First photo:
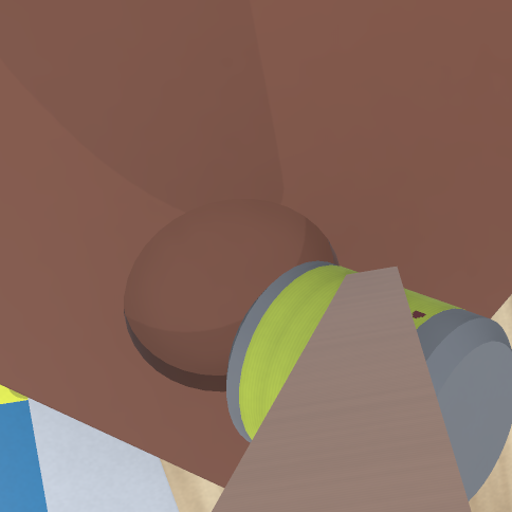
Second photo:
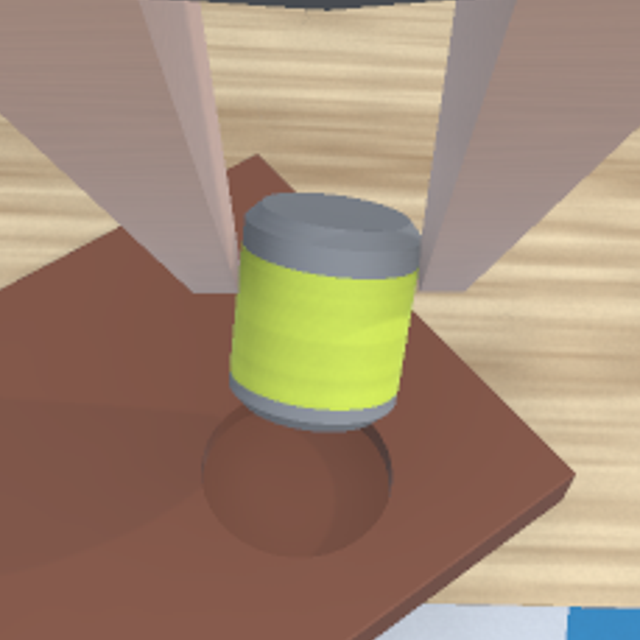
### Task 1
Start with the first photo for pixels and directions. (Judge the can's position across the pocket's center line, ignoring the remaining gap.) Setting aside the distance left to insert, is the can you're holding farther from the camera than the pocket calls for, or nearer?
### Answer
Farther

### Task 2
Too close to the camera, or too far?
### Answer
Too far.

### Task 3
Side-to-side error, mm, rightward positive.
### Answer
3.6 mm

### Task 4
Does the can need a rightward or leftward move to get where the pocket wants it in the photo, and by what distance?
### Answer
Leftward, 3.6 mm

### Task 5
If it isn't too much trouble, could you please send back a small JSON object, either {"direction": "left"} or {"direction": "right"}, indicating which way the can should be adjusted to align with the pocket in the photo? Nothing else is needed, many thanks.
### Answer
{"direction": "left"}

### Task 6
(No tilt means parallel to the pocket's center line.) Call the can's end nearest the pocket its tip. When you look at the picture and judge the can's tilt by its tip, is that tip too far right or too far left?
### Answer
The tip is too far left.

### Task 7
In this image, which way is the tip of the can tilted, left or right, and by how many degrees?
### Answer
Left, 34 degrees
